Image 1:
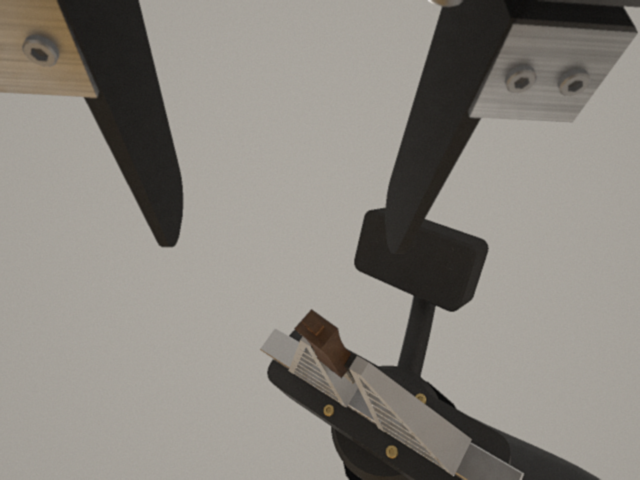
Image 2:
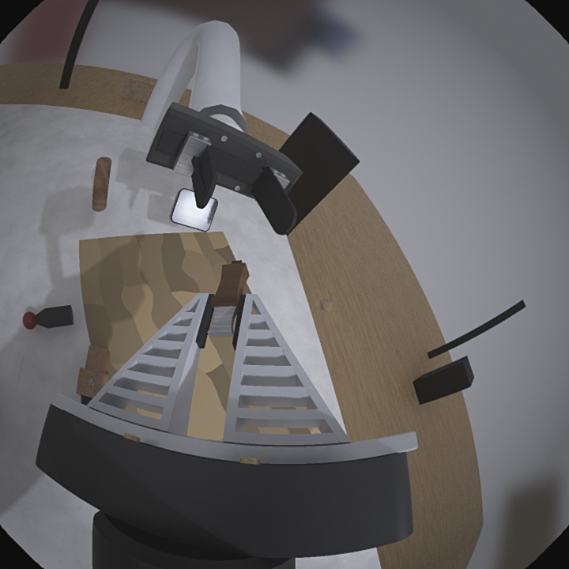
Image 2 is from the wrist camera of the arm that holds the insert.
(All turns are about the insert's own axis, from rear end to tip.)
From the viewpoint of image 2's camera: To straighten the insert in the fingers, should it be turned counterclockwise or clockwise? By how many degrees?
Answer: 7° clockwise
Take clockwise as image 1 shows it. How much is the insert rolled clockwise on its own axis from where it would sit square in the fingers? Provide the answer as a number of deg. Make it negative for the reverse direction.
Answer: 7
